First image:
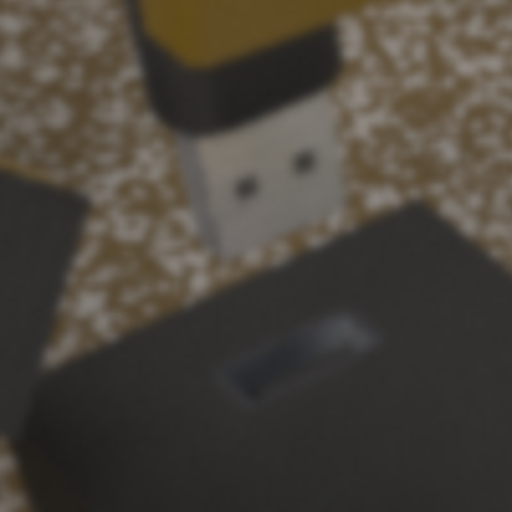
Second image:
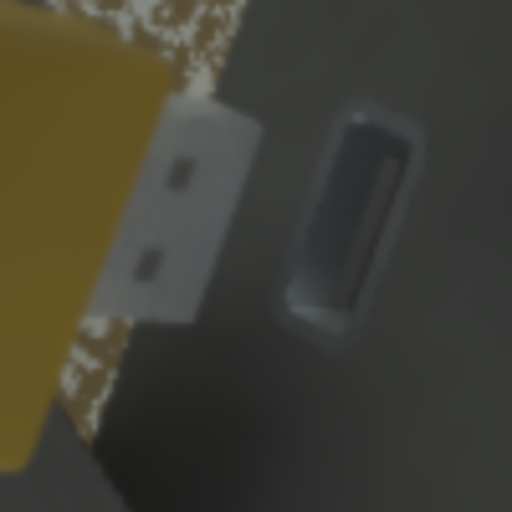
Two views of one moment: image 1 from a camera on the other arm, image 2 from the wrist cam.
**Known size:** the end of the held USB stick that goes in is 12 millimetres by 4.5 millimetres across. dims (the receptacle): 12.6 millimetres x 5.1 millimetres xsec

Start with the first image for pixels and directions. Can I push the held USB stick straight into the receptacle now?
Yes. It's lined up and straight, so slide it straight in.
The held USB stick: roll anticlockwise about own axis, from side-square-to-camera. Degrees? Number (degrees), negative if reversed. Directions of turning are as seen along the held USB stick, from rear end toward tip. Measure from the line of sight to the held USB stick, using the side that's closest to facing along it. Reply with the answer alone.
25
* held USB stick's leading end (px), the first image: (272, 224)
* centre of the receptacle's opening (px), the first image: (298, 357)
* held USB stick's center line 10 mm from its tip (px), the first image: (252, 114)
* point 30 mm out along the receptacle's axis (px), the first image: (237, 39)
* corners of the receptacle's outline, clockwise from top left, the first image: (222, 373), (344, 315), (374, 342), (251, 402)
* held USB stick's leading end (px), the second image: (202, 212)
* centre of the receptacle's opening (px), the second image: (347, 225)
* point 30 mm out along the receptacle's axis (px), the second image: (2, 187)
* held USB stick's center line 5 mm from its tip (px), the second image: (144, 205)
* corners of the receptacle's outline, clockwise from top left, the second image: (353, 112), (415, 142), (342, 338), (282, 305)
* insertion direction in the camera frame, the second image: [0.67, -0.02, 0.74]
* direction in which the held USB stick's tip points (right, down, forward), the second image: [0.67, -0.01, 0.74]
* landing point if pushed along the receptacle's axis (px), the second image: (349, 228)
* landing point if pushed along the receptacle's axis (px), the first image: (298, 359)
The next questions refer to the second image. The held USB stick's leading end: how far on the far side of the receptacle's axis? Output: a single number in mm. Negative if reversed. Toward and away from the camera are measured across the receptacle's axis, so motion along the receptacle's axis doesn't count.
-0.1
